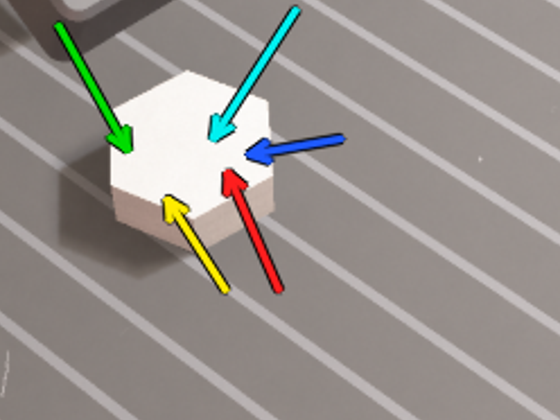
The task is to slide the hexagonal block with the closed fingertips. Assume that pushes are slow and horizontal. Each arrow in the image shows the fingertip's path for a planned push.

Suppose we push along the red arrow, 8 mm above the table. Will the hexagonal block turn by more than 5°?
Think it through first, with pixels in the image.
The push goes from (278, 289) to (228, 173).
In the image, it goes mostly up.
The center of mass is at (192, 160).
The push's line passes right of the center of mass.
Pushing up, right of the center of mass, turns it counterclockwise.
Answer: Yes
